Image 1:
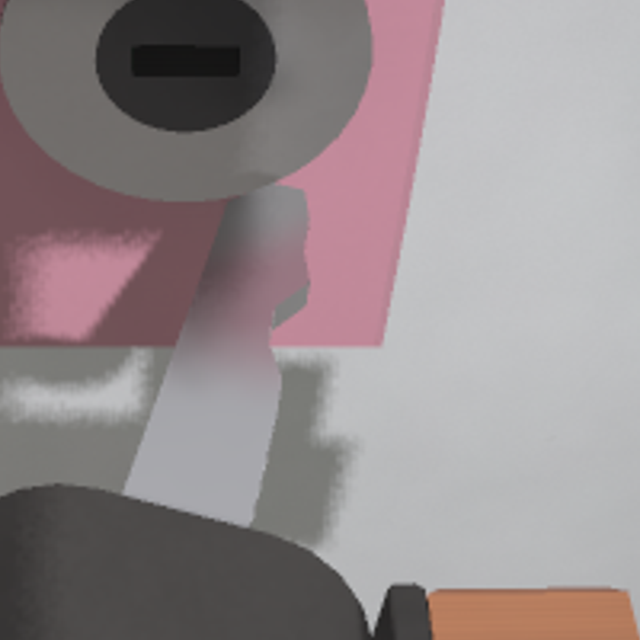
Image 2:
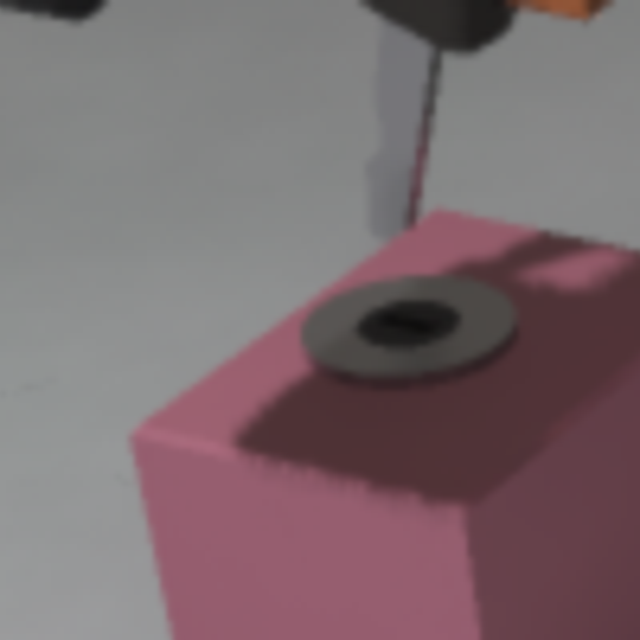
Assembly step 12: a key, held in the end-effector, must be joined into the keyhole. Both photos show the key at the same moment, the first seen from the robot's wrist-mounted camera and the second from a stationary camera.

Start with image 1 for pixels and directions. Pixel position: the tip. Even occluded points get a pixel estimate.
(287, 199)
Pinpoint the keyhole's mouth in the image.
(185, 61)
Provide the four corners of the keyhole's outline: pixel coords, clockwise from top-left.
(131, 45), (240, 45), (239, 77), (132, 76)
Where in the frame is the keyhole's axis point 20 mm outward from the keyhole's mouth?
(192, 232)
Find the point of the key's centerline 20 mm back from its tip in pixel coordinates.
(223, 400)
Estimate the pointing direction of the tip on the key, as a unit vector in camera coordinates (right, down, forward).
[0.29, -0.78, 0.56]
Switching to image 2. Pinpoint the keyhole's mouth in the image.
(408, 324)
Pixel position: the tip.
(383, 234)
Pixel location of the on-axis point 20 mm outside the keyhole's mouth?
(387, 180)
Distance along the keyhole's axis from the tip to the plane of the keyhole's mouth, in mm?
8.0 mm
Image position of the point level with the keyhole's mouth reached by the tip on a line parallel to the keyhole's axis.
(391, 290)
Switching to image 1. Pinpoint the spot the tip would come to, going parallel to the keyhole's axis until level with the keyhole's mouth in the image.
(279, 135)
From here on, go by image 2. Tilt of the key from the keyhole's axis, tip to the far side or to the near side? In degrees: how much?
far side, 7 degrees
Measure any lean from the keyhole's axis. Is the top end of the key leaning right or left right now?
Right
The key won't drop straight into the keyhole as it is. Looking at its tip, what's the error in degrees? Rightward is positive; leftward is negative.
-15°
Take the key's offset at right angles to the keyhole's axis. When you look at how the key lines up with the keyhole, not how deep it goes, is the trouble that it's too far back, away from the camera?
Yes
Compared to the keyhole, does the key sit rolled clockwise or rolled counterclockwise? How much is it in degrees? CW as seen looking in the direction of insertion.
clockwise, 2 degrees
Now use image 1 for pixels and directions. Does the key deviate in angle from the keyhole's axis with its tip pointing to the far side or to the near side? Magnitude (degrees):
near side, 2 degrees
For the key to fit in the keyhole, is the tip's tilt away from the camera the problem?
No
